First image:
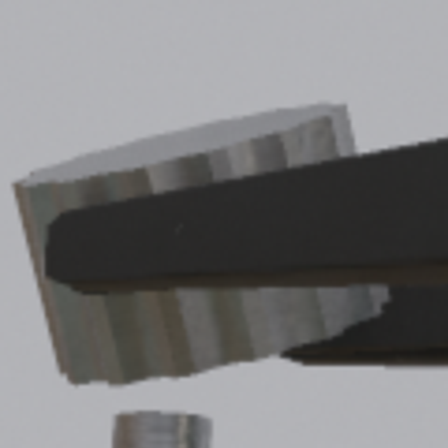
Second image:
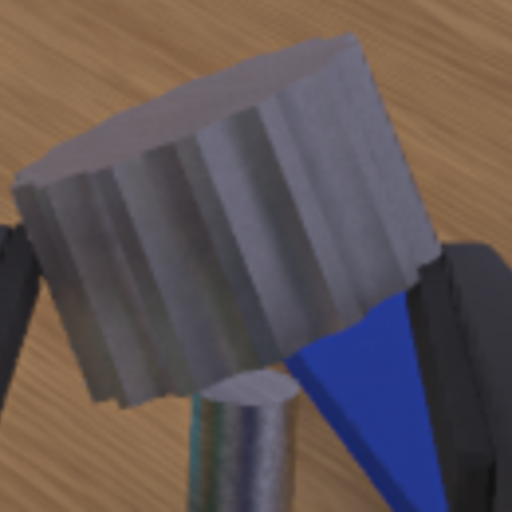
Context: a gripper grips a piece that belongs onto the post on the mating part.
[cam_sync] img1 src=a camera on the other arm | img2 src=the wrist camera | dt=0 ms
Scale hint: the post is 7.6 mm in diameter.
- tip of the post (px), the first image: (163,418)
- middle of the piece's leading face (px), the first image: (224,336)
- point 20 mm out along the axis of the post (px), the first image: (174,163)
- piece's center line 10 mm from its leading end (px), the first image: (194,209)
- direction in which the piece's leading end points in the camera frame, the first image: [0.23, 0.96, 0.17]
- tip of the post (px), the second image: (246,385)
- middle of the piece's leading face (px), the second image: (267,316)
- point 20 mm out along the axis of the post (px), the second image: (261,100)
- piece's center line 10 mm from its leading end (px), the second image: (212,178)
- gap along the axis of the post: 6.3 mm
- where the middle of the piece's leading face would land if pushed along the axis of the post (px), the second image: (262,409)
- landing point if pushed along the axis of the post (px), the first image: (221,418)

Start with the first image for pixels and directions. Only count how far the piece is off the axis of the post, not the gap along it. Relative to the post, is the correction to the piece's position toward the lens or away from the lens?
Away from the lens

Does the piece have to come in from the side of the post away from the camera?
No

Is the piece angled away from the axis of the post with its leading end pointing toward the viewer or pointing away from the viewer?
away

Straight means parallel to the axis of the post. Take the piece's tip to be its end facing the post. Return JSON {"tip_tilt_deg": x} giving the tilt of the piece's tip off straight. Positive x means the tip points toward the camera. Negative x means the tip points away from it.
{"tip_tilt_deg": -20}
